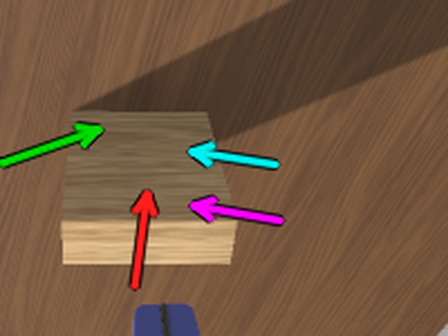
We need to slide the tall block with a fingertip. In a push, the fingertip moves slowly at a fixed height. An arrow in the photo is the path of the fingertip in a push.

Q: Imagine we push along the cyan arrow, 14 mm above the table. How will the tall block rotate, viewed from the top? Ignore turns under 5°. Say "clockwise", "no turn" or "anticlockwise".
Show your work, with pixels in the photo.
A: The push goes from [275, 164] to [192, 151].
In the photo, it goes mostly left.
The center of mass is at [142, 179]. Projected to the push's height, it's at [139, 145].
The push's line passes through the center of mass.
Pushing left, through the center of mass, slides it with almost no turn.
Answer: no turn
